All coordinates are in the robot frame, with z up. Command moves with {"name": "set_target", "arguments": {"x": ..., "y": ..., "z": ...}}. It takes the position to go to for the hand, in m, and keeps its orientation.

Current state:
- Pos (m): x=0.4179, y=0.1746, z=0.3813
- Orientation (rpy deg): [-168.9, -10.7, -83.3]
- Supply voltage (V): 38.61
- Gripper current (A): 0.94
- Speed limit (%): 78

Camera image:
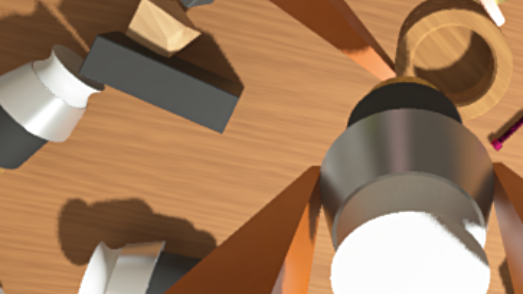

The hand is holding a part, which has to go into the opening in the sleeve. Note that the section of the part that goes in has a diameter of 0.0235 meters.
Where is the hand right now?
x=0.4179, y=0.1746, z=0.3813

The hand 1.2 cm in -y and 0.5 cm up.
{"name": "set_target", "arguments": {"x": 0.4179, "y": 0.1626, "z": 0.3863}}
